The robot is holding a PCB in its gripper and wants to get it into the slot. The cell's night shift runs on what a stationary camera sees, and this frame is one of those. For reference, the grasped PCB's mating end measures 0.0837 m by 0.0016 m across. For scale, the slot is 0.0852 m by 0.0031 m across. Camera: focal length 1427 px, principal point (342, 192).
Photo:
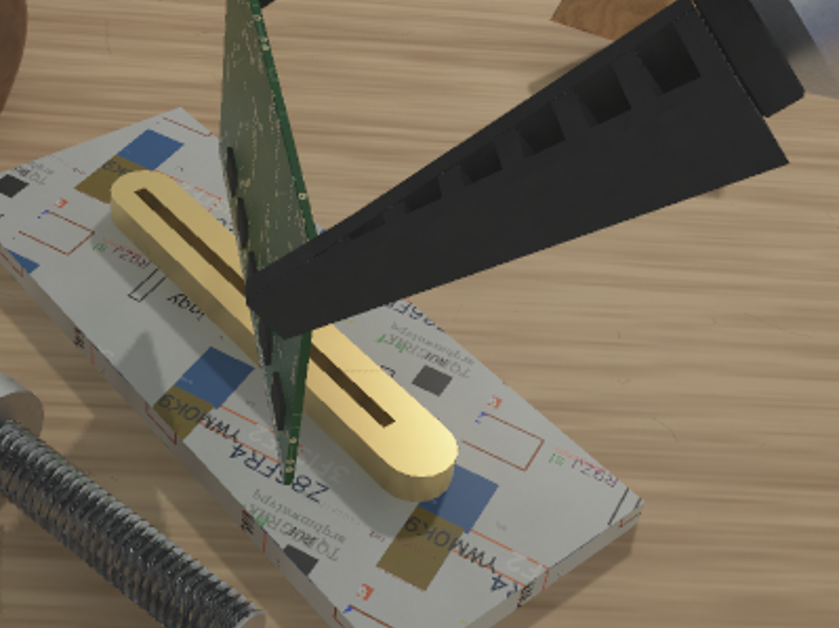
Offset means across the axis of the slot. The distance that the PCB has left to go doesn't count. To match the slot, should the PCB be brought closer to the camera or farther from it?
Farther
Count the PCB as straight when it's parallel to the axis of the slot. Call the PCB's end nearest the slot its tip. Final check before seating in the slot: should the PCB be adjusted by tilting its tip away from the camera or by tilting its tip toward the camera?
It should be adjusted by tilting its tip 6° toward the camera.
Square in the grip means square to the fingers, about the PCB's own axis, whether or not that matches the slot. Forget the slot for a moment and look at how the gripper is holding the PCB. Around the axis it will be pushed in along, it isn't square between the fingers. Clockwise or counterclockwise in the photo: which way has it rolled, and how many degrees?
counterclockwise, 6 degrees
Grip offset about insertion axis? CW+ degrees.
-6°
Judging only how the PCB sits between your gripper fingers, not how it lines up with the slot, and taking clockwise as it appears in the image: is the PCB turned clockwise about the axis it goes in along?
No
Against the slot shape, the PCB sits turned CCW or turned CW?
CW
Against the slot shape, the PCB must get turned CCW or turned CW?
CCW
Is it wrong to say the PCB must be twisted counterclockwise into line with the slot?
No
